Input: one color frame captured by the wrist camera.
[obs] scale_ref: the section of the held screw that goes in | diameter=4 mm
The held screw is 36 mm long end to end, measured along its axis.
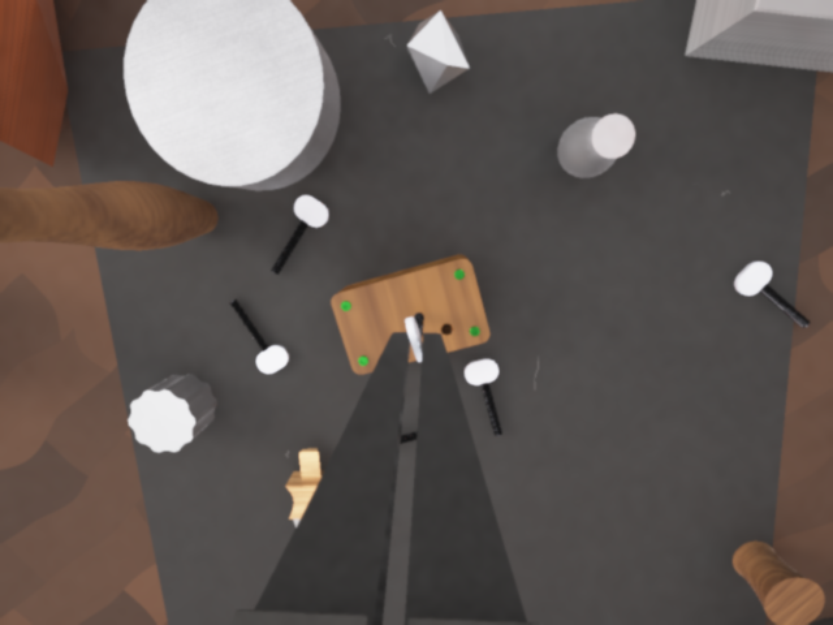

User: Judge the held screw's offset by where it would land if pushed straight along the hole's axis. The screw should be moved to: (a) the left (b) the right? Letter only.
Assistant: b

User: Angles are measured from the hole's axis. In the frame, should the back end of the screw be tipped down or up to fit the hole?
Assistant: up

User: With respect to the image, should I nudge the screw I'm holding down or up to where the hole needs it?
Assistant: down

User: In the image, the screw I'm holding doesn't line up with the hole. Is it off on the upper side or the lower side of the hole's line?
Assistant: upper
